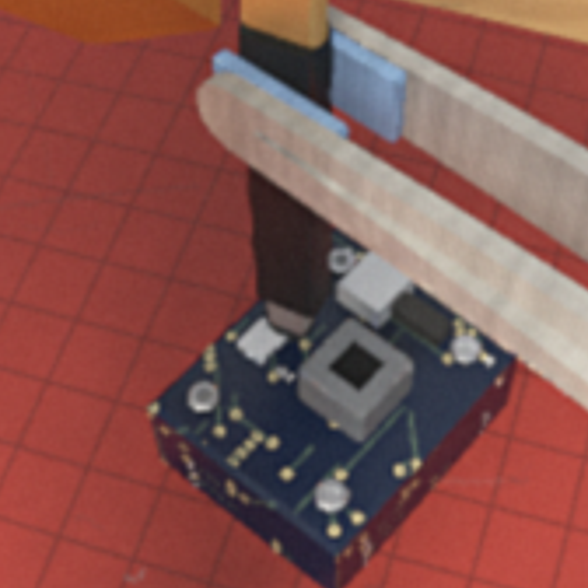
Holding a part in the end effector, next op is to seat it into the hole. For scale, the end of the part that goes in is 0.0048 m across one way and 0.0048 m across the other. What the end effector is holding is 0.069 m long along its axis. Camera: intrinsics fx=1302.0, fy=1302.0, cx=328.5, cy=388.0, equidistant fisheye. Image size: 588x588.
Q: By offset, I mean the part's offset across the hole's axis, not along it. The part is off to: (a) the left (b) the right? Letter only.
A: a
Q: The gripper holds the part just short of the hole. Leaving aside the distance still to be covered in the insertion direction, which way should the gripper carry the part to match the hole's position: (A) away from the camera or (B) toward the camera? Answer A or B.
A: B
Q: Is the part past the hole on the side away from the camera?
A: Yes
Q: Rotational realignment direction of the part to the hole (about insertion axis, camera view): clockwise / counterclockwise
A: clockwise
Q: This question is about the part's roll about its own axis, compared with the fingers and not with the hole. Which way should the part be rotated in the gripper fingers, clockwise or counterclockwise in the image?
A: Clockwise
